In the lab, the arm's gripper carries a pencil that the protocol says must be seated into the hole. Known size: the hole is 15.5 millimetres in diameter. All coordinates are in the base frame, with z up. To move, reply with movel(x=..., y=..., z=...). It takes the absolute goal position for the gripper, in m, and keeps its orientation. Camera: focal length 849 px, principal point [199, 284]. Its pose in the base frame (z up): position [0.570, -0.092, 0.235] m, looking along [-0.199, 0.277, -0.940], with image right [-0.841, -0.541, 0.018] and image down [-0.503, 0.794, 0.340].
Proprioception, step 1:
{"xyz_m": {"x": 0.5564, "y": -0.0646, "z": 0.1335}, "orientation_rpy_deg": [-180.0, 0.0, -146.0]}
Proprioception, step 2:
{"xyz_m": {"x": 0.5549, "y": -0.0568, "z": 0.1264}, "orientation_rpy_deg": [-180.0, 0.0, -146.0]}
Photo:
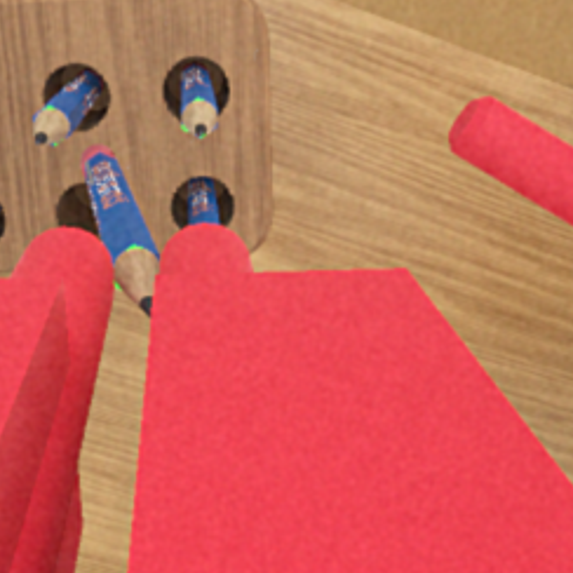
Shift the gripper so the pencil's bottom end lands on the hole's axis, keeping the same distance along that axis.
movel(x=0.5499, y=-0.0401, z=0.1264)
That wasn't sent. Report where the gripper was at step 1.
{"x": 0.5564, "y": -0.0646, "z": 0.1335}
